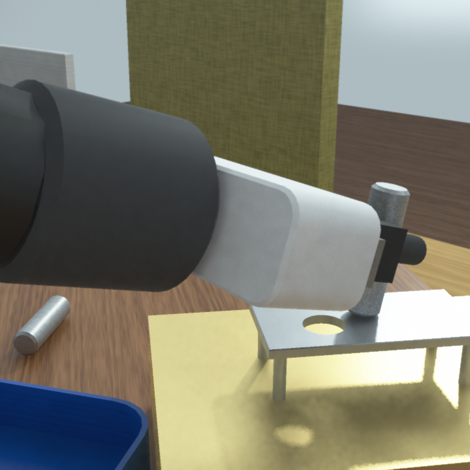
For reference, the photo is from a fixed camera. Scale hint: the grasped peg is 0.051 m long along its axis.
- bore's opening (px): (324, 324)
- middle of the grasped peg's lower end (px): (361, 310)
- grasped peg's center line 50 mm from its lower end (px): (390, 190)
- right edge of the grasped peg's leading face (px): (375, 314)
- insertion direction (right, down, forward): [0.00, 0.94, 0.34]
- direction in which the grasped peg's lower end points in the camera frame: [-0.18, 0.95, 0.27]
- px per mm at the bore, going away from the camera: 1.2
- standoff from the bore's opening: 1.2 mm
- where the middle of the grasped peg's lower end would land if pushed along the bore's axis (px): (360, 313)
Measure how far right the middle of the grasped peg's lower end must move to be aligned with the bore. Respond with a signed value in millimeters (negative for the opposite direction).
-14.0
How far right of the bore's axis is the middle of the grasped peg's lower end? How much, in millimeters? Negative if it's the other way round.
14.0
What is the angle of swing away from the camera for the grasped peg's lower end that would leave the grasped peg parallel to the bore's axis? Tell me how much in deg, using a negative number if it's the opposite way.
5
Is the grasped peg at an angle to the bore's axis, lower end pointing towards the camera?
yes
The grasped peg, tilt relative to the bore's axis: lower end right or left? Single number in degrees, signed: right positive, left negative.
-9
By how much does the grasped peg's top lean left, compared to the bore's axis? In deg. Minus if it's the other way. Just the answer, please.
-9
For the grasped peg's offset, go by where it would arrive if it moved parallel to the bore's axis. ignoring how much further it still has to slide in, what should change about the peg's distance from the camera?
make it closer
